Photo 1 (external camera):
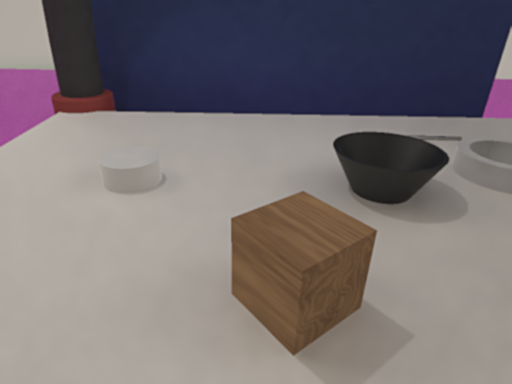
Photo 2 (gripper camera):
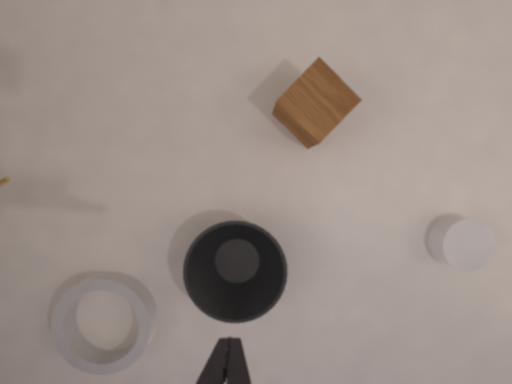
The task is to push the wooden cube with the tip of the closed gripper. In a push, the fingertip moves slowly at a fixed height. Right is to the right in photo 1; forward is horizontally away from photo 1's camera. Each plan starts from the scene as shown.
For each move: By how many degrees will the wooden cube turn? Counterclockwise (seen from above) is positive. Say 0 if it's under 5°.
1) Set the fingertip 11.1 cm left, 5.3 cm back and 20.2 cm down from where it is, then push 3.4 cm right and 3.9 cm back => -24
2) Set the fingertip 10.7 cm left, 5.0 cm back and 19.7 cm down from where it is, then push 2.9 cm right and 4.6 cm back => -24
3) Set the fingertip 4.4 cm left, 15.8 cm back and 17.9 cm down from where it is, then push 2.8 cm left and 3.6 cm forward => 8
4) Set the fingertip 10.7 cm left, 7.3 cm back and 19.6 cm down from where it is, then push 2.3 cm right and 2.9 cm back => -21
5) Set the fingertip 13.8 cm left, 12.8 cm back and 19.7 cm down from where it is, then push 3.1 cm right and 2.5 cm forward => -31
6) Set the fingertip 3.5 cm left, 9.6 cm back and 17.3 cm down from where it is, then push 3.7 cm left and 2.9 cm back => -23
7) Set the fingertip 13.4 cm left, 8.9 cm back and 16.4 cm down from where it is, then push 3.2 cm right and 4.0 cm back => 31
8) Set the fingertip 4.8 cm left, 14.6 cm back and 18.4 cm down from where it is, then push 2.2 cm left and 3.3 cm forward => 26
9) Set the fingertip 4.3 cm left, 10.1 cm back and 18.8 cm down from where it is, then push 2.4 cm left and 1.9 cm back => -15
